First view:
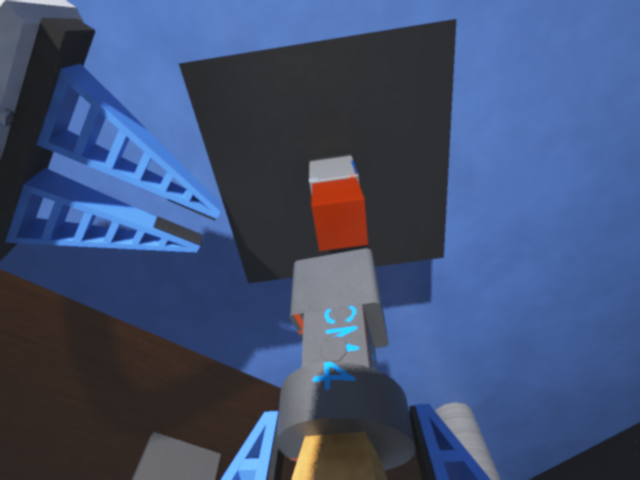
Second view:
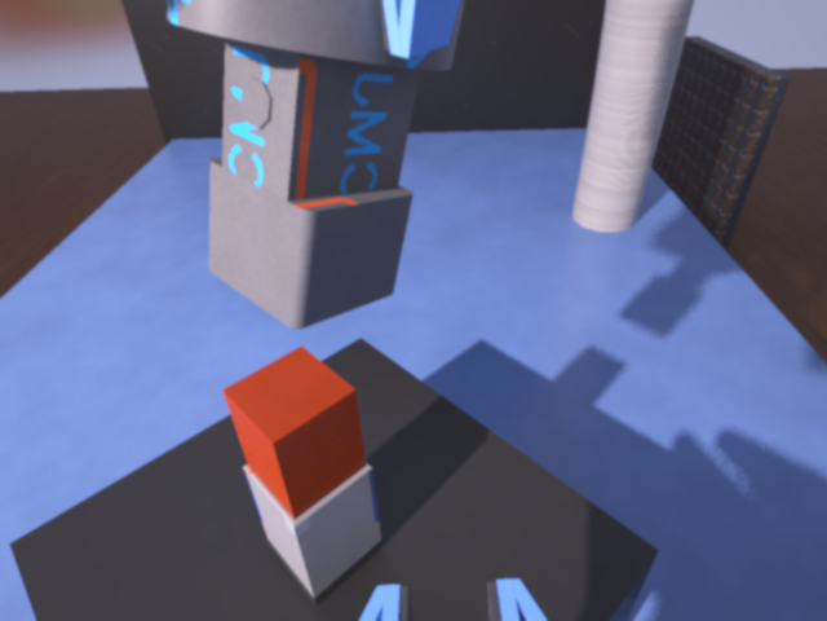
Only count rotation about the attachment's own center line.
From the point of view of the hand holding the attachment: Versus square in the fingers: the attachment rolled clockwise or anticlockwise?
Anticlockwise

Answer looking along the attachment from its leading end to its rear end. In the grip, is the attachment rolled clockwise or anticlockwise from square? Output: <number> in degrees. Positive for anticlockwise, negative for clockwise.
-9
